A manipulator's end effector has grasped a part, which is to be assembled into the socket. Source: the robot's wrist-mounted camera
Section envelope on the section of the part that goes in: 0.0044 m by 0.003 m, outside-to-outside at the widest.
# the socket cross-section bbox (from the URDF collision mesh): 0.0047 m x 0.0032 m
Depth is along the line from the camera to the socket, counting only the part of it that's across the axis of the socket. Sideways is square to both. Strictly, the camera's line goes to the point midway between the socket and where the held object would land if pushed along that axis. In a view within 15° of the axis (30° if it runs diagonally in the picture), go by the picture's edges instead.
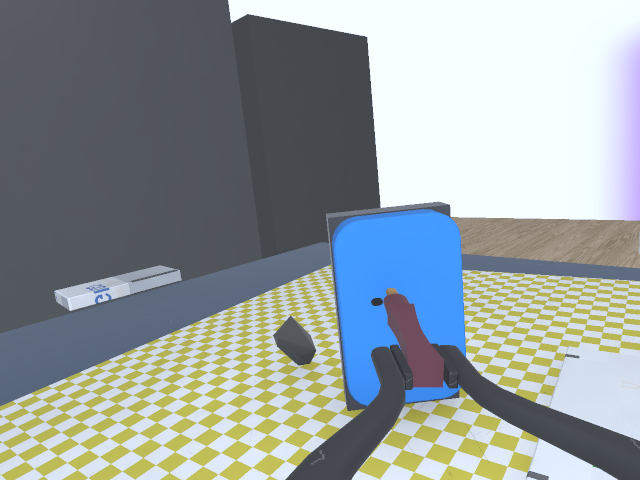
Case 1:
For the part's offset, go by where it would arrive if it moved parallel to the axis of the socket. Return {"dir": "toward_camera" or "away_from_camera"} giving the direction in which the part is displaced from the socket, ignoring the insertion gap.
{"dir": "toward_camera"}
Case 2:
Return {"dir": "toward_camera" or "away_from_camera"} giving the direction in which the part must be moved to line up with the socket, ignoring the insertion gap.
{"dir": "away_from_camera"}
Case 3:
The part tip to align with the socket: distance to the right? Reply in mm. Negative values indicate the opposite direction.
-7.1
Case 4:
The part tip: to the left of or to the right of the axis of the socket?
right
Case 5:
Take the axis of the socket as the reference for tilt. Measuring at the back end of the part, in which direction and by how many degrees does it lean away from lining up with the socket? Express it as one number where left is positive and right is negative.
+3.8°
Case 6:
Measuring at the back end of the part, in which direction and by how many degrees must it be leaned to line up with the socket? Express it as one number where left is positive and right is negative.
-3.8°
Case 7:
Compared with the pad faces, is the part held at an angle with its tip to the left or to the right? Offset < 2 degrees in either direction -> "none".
right
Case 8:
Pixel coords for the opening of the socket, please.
[377, 301]
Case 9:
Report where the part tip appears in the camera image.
[391, 291]
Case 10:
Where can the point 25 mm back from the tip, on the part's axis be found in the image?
[400, 313]
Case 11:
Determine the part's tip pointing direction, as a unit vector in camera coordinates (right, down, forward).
[0.03, -0.19, 0.98]
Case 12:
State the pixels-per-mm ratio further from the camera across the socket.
2.4
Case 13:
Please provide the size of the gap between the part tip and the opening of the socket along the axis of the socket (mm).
2.4
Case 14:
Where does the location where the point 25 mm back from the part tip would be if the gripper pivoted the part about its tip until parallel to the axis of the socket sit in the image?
[405, 312]
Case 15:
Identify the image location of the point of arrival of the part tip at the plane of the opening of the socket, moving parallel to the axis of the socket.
[390, 289]
